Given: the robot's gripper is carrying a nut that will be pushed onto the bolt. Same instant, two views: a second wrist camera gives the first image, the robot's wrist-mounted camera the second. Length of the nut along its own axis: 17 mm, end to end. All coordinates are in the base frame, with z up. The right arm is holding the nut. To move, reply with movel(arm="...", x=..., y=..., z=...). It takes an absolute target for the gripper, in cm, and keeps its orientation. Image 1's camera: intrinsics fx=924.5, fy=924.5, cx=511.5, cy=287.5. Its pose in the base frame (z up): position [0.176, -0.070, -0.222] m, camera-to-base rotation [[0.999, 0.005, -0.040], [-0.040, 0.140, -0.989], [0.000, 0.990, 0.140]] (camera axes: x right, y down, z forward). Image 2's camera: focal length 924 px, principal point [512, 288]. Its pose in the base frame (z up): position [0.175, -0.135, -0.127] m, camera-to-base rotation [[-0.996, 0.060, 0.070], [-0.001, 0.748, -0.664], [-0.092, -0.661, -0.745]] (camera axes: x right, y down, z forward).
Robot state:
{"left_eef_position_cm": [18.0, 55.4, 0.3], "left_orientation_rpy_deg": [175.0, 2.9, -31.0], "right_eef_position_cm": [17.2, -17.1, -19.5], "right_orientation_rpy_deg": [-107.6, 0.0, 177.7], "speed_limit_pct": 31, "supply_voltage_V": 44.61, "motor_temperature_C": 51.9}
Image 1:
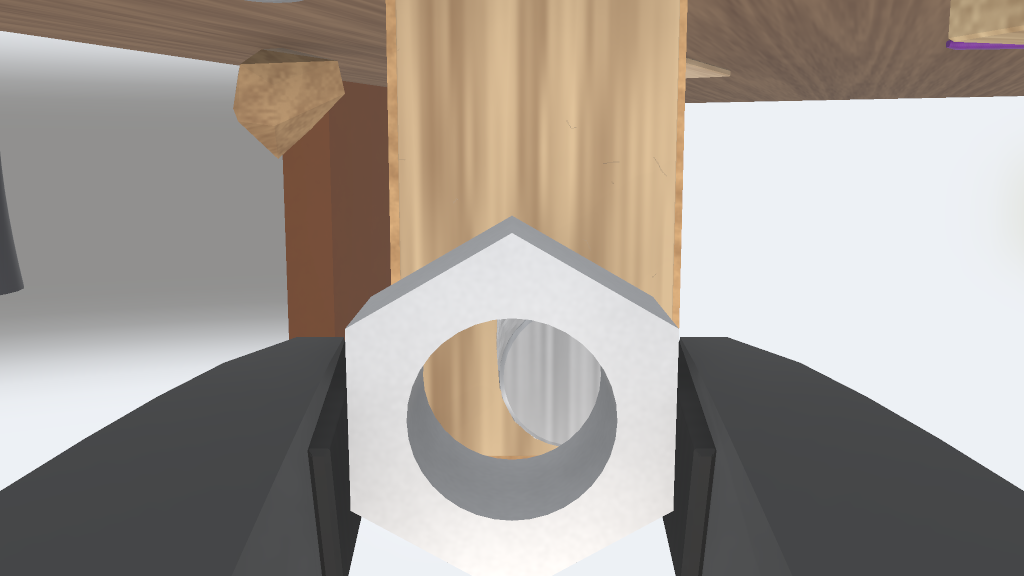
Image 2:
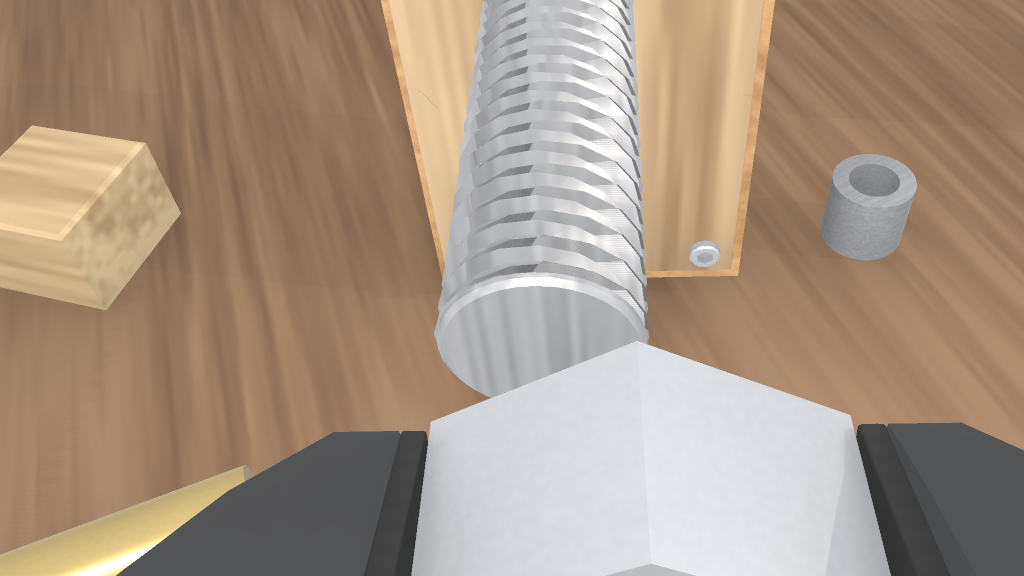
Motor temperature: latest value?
51.9 C

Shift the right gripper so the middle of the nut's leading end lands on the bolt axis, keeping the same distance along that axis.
movel(arm="right", x=18.0, y=-17.1, z=-19.2)
